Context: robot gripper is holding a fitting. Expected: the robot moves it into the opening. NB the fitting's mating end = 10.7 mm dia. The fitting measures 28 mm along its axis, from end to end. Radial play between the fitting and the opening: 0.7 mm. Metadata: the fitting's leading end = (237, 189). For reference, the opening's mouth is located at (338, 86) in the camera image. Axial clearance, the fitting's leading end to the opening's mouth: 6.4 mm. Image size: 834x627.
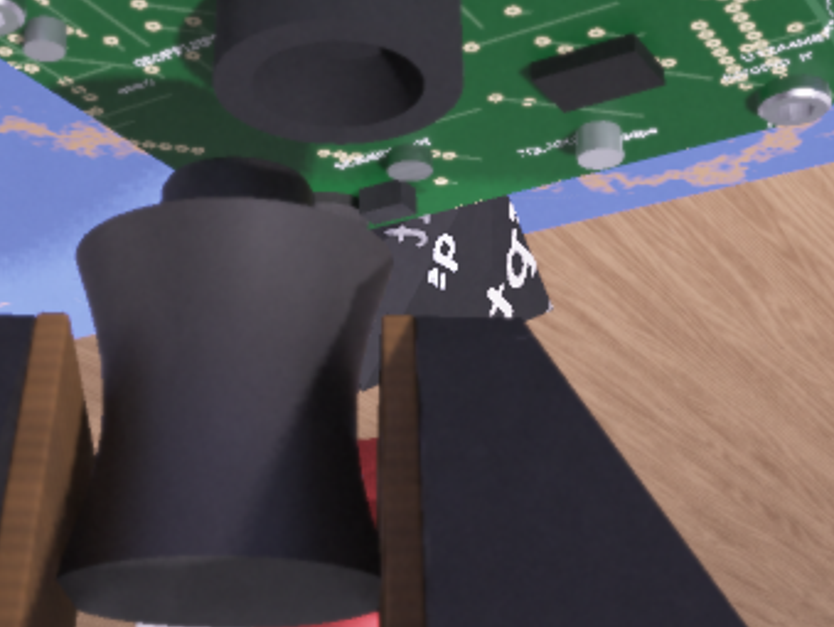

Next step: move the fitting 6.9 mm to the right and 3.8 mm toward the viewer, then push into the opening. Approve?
Yes. It's already straight, so go ahead.
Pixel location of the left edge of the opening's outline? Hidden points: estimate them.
(251, 83)
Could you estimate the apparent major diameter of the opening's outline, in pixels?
172
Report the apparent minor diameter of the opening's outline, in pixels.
86
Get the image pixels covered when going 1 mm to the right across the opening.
14.2
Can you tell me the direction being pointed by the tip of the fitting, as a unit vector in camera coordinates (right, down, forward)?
[0.00, -0.89, 0.46]
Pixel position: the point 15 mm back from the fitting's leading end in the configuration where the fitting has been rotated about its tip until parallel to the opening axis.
(229, 392)
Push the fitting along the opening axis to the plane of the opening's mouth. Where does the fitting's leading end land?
(240, 110)
